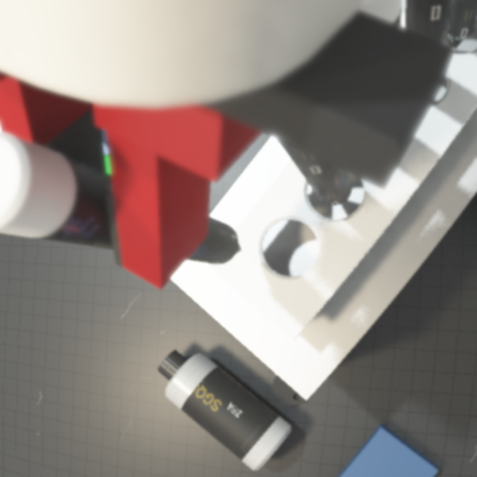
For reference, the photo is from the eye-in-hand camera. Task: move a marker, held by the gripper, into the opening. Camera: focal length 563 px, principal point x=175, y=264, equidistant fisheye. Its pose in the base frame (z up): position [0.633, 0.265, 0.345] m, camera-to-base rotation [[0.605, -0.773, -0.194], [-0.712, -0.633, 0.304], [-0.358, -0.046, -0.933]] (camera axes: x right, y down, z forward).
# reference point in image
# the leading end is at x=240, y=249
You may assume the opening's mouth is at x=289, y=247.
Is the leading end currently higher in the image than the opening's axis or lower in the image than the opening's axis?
Lower
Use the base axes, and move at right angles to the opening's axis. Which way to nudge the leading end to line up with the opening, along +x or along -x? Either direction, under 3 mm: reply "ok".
+x
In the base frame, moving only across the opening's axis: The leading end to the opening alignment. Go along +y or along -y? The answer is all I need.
-y
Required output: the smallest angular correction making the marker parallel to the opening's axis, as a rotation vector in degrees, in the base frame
[0, 0, 0]
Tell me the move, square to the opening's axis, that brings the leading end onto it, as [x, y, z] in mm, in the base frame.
[11.1, -11.0, 0.0]
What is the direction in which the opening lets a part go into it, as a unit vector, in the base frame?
[0.00, 0.00, -1.00]
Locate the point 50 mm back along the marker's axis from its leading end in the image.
x=195, y=236
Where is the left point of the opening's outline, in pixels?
x=261, y=248
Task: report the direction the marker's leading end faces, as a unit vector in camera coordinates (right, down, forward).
[0.36, 0.05, 0.93]
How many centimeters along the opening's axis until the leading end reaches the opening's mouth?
Unclear when looking along the axis: probably 0.50 to 2.70 cm. A side view would help.
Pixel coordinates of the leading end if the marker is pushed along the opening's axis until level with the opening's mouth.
x=249, y=252
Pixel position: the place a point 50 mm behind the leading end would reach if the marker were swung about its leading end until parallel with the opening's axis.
x=195, y=236
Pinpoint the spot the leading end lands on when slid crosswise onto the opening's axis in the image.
x=283, y=244
